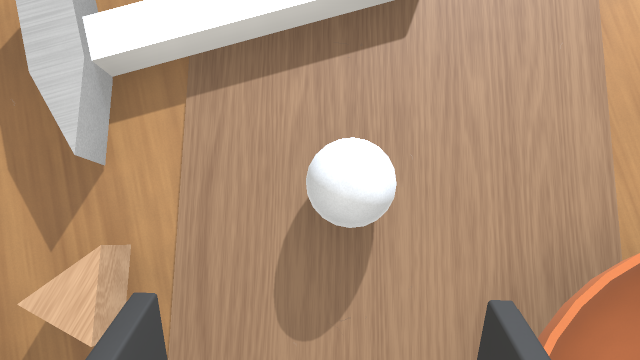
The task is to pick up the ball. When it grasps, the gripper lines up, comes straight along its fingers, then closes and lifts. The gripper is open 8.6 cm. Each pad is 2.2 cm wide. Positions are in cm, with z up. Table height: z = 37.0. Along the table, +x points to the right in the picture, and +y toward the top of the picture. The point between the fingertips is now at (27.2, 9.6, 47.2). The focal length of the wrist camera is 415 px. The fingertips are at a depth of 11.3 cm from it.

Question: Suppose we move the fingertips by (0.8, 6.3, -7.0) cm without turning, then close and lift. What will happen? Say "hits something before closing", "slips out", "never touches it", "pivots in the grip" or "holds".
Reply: holds

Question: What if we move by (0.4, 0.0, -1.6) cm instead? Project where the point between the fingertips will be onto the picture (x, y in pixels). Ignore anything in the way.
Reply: (335, 323)

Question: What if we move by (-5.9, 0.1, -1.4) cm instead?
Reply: (127, 320)

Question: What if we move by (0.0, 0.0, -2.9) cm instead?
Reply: (321, 315)

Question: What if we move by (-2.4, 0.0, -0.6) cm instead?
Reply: (236, 329)
